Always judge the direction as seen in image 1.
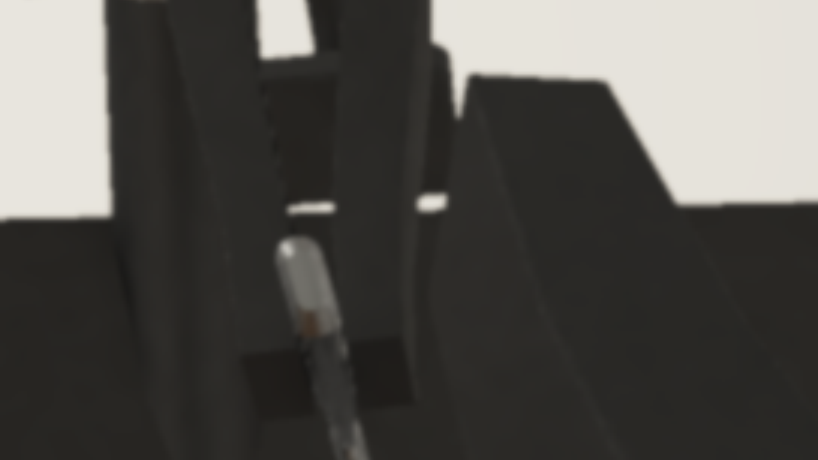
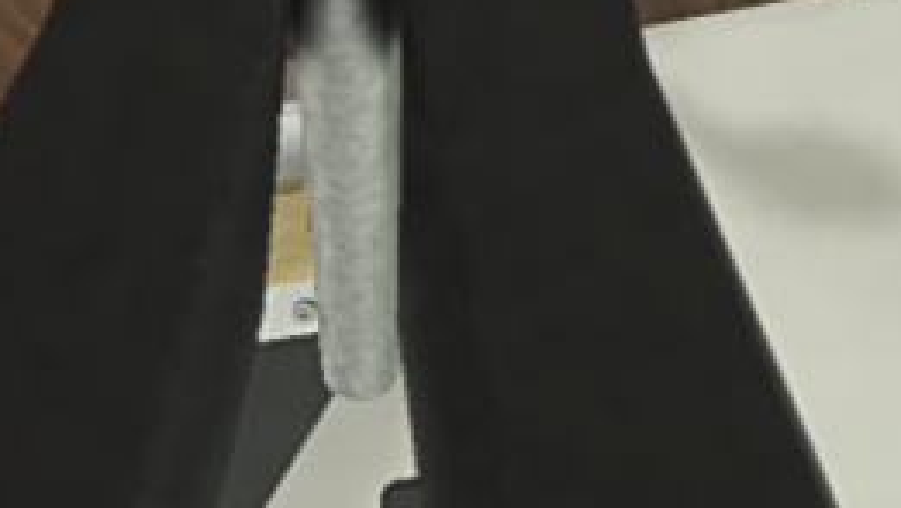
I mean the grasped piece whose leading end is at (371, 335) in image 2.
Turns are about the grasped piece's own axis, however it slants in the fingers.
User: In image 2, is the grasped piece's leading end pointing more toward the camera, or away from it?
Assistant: Away
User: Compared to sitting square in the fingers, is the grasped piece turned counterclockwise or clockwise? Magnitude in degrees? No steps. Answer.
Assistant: Counterclockwise, 9°
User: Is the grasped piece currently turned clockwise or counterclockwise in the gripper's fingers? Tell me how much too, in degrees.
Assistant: Counterclockwise, 9°
